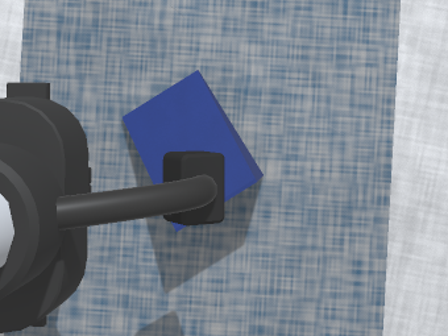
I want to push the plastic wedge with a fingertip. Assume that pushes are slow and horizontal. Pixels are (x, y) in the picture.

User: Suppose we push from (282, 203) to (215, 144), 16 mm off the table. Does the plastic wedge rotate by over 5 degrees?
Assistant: Yes.
